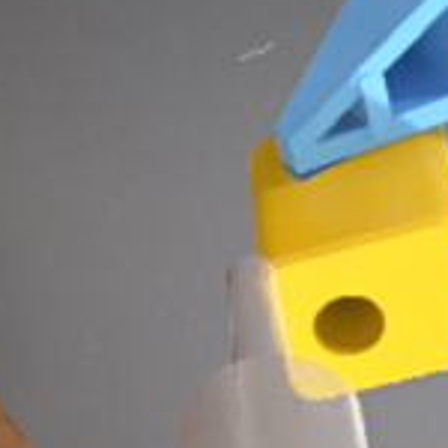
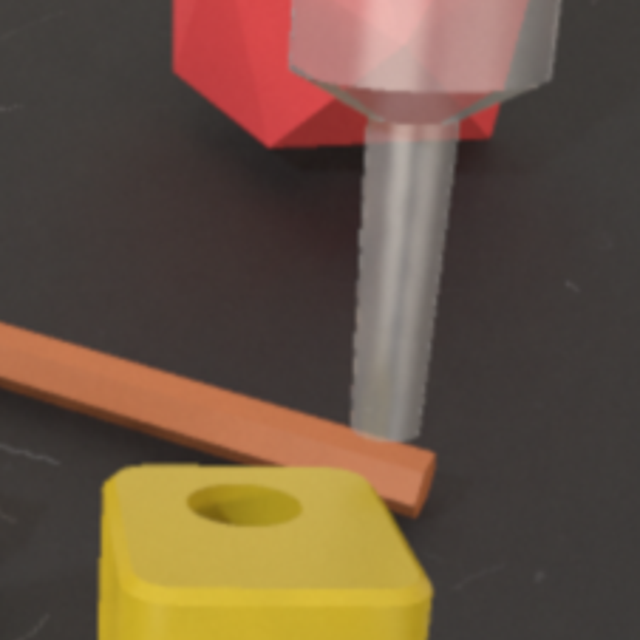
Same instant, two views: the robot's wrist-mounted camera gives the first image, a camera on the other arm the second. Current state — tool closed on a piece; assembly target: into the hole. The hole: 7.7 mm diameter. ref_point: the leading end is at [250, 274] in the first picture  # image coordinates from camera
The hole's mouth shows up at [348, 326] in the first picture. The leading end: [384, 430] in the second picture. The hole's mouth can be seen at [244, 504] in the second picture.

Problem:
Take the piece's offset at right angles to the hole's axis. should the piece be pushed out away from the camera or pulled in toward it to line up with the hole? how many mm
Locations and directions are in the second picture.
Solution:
pulled in toward the camera, 9.9 mm
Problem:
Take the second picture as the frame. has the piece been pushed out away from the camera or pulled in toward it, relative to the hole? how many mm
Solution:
pushed out away from the camera, 9.9 mm
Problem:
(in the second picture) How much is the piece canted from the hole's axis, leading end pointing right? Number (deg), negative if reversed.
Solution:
0
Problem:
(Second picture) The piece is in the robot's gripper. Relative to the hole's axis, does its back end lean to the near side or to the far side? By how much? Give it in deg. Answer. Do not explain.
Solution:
near side, 1°
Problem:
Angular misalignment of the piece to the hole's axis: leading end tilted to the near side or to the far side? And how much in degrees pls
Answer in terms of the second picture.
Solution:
far side, 1°
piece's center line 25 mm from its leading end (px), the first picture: [270, 429]
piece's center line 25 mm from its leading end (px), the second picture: [417, 69]
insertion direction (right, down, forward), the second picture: [-0.01, 0.94, 0.34]
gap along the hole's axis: 2.6 mm
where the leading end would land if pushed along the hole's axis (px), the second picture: [381, 464]
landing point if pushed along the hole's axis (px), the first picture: [249, 260]
